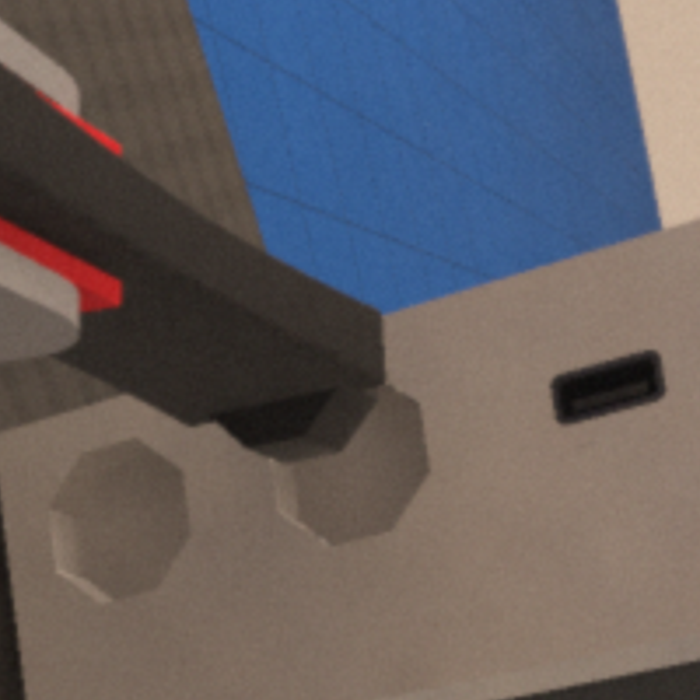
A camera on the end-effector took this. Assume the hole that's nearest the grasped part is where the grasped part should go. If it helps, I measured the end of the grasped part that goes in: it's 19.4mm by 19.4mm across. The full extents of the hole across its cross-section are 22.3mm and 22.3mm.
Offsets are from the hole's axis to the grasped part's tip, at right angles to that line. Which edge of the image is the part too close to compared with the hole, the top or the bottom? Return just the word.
top

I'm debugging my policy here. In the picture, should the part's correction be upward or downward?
Downward

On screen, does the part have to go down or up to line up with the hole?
Down

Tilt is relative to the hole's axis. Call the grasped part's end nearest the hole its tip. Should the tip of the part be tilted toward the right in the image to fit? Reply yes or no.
no

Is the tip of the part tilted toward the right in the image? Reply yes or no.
yes
